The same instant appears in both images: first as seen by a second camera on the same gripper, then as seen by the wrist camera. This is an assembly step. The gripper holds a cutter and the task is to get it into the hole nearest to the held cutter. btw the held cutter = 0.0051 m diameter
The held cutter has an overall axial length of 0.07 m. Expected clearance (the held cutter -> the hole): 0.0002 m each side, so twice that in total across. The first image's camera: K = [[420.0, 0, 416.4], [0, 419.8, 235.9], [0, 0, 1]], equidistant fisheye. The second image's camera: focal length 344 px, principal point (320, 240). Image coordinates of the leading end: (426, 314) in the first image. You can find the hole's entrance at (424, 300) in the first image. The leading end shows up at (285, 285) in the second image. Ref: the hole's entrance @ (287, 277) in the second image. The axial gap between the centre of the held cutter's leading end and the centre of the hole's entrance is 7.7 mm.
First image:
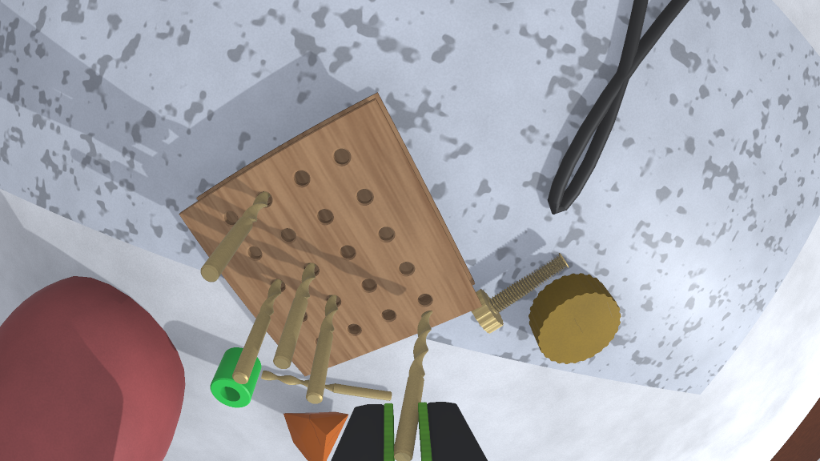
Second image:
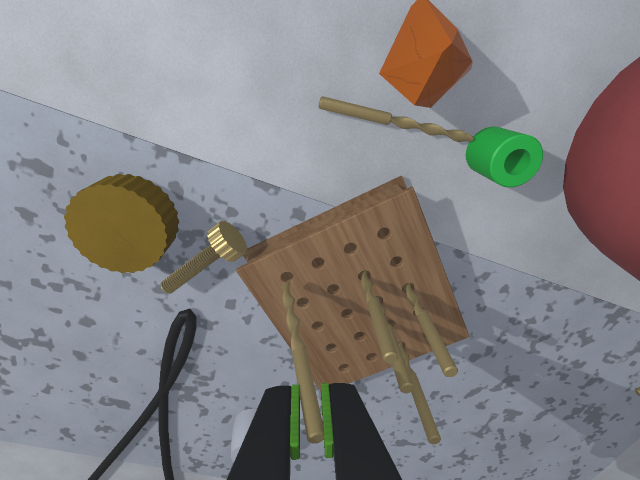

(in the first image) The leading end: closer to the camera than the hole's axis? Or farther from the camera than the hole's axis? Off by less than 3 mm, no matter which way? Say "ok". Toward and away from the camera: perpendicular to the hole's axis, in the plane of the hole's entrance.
ok
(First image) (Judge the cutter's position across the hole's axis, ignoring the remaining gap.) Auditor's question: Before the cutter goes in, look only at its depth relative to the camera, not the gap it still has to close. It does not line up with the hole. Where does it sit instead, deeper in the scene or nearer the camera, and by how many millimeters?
Deeper in the scene, 1.1 mm
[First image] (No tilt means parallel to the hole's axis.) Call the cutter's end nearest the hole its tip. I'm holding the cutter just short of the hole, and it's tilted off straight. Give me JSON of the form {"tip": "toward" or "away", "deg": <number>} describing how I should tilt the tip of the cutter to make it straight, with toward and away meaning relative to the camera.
{"tip": "toward", "deg": 6}
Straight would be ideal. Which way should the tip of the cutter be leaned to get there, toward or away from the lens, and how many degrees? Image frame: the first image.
Toward the lens, 6°
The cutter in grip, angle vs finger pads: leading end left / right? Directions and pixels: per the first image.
Right
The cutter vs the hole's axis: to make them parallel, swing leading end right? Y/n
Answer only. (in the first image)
No
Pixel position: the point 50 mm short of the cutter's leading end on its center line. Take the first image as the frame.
(411, 404)
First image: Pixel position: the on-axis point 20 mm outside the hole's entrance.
(428, 331)
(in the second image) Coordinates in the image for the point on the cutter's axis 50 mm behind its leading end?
(304, 378)
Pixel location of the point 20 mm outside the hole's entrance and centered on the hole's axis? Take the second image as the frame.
(285, 303)
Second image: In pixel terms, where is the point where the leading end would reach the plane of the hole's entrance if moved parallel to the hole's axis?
(286, 275)
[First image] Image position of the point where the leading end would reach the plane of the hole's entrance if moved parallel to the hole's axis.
(425, 302)
